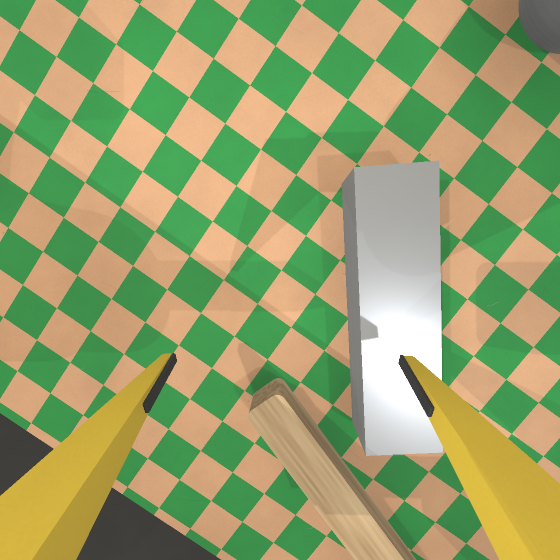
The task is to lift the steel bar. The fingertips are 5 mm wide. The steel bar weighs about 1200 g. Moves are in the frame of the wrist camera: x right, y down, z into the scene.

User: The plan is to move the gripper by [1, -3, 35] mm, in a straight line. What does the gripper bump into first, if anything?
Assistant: The steel bar

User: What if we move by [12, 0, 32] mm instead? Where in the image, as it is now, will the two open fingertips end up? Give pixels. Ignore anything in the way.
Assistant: [219, 339] and [392, 341]
